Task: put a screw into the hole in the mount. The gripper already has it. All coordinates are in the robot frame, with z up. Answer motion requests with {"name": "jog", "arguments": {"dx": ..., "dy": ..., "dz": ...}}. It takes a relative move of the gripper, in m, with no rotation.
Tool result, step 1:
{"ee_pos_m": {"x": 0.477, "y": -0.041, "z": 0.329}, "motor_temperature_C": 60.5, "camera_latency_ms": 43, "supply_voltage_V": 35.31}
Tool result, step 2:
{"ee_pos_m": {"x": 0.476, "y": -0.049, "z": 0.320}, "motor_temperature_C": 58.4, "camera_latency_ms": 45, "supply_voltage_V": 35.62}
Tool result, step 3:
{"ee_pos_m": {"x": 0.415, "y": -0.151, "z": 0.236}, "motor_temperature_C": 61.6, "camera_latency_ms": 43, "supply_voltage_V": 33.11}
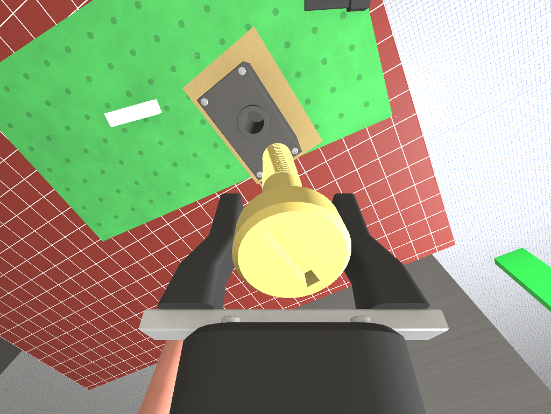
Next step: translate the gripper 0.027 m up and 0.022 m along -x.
{"name": "jog", "arguments": {"dx": -0.022, "dy": 0.000, "dz": 0.027}}
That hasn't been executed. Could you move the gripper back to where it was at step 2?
{"name": "jog", "arguments": {"dx": 0.061, "dy": 0.102, "dz": 0.084}}
